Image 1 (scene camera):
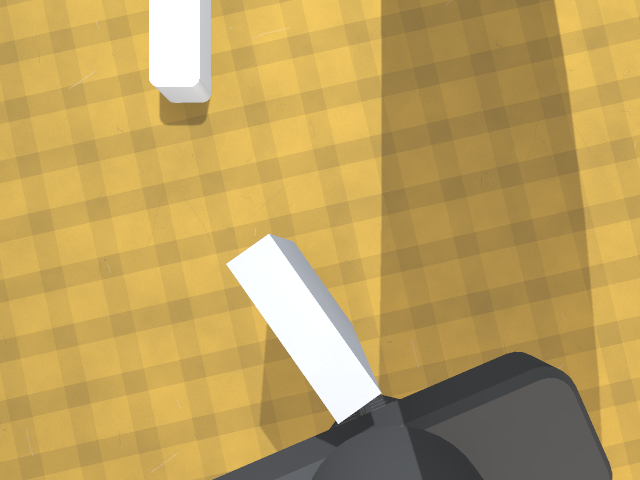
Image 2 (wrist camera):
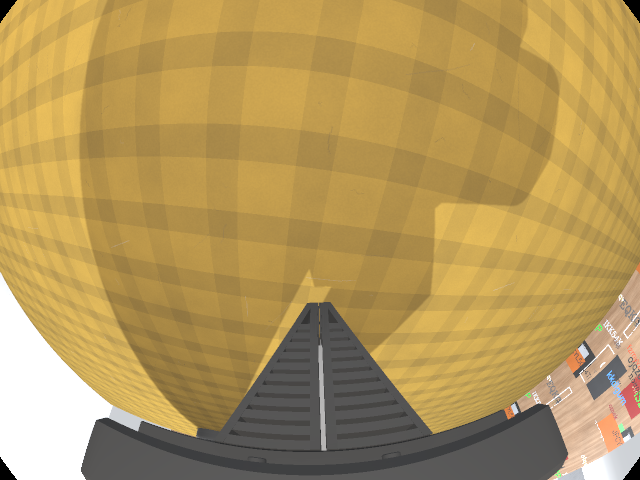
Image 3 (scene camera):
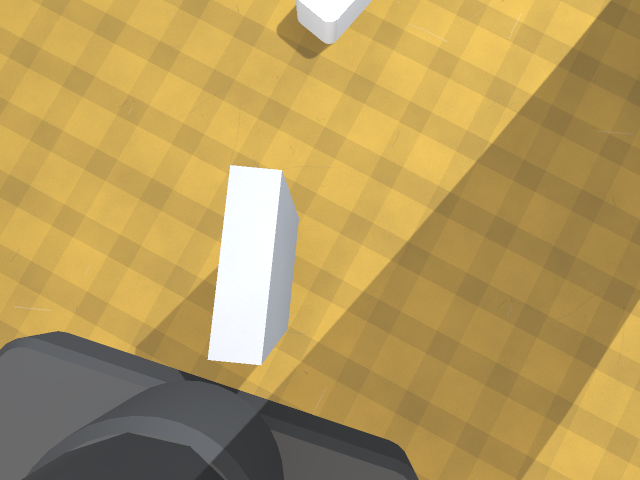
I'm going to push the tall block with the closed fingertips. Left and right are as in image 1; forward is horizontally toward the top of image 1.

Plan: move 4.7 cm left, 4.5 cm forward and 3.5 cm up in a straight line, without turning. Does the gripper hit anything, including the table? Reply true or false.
true
